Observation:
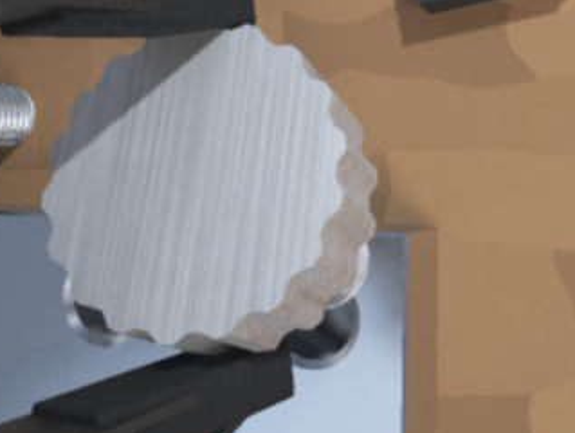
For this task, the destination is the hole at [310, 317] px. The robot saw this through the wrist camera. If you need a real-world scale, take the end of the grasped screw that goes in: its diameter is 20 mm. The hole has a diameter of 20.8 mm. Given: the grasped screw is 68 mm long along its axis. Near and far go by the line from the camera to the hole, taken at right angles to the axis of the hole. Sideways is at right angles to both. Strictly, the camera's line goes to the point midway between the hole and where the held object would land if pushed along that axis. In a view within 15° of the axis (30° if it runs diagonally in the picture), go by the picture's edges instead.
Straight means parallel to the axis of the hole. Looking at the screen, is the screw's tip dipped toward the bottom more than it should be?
Yes
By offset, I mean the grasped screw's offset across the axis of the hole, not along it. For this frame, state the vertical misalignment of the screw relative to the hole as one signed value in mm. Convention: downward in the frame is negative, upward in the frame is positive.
+10.2 mm
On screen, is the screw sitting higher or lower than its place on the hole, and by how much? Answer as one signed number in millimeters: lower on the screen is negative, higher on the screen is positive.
+10.2 mm
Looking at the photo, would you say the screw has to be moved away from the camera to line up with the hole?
Yes
